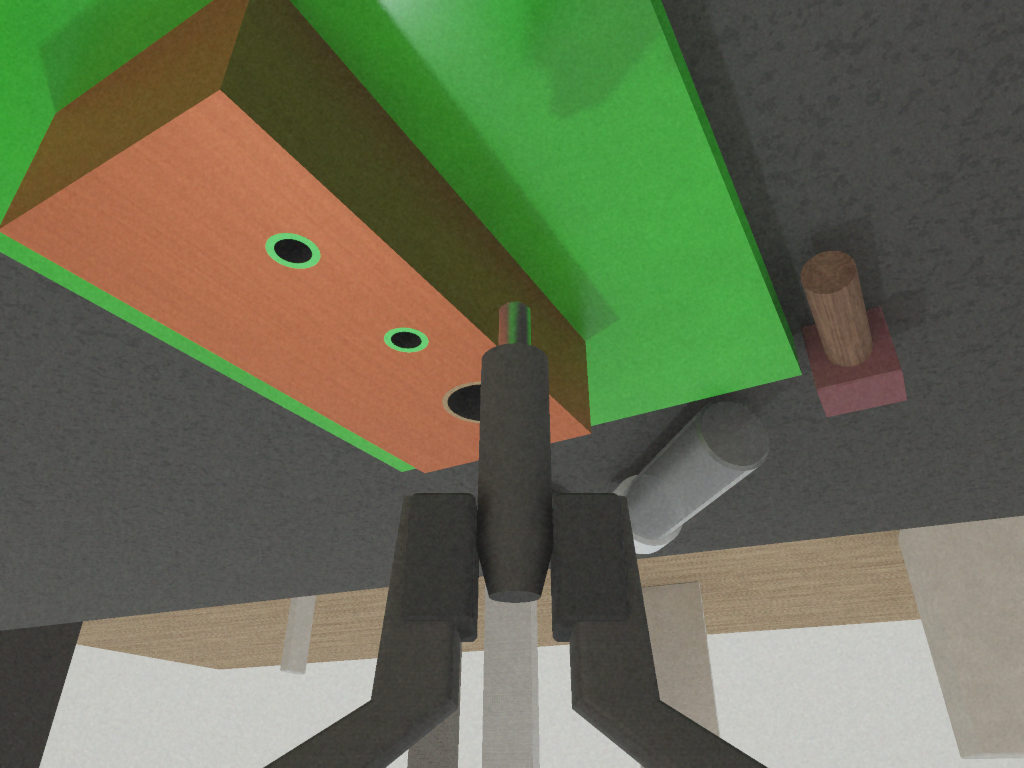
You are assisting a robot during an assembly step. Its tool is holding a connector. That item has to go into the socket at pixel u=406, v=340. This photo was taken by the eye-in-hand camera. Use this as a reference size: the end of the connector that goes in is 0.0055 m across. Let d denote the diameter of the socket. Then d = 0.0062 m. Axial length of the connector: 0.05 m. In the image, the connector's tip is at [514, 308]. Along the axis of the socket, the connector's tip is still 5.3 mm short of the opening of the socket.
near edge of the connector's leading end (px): [515, 301]
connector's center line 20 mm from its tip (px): [514, 409]
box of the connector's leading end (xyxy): [503, 301, 525, 314]
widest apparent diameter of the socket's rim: 31 px
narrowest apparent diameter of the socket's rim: 17 px
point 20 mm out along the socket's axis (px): [398, 429]
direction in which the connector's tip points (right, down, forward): [0.00, -0.87, 0.50]
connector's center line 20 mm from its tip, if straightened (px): [515, 409]
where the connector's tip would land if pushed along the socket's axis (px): [514, 283]
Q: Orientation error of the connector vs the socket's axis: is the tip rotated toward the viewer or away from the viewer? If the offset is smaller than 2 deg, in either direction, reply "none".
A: none
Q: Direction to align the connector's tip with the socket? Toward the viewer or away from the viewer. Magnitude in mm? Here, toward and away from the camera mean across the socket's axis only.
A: 20 mm away
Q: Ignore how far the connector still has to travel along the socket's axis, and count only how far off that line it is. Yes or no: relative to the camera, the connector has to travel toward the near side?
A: No
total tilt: 0 deg
